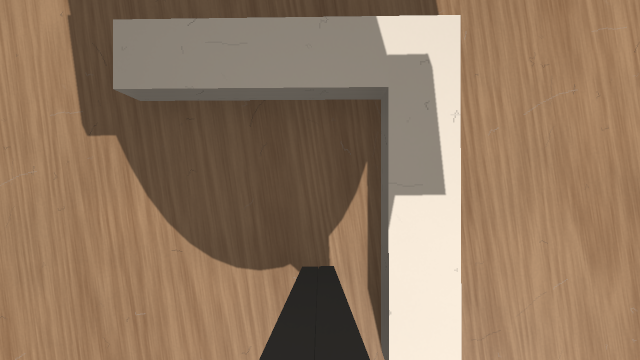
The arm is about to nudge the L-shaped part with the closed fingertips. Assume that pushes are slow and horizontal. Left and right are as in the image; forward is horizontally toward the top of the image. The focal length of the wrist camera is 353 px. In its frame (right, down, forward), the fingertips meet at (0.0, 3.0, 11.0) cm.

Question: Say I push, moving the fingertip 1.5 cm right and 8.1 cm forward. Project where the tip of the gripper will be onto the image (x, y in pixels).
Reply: (367, 17)

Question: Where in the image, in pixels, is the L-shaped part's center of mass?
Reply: (345, 135)

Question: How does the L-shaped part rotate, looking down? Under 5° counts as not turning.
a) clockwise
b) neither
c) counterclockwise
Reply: b

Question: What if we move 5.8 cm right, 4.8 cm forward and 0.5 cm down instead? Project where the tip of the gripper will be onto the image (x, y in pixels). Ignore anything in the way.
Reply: (499, 123)

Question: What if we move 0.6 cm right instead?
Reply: (339, 277)

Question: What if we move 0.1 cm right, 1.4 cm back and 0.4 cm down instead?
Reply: (321, 317)

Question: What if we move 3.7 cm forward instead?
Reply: (318, 157)
